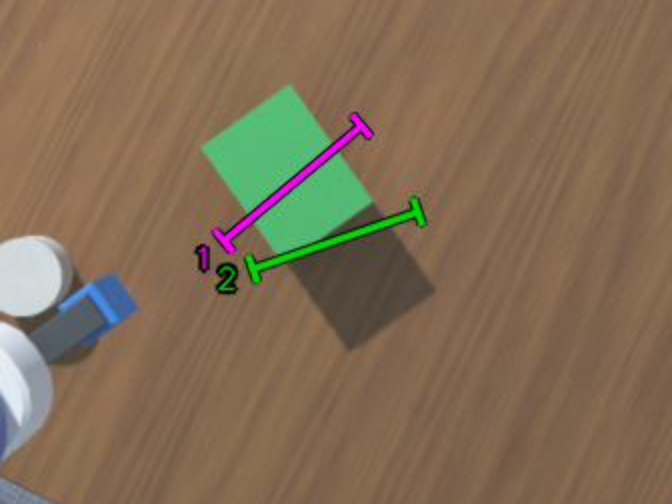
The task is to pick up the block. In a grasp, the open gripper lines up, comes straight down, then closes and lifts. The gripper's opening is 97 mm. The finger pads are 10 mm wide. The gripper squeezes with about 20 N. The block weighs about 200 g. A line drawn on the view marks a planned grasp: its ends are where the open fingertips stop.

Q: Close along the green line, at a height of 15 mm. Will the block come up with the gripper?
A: No
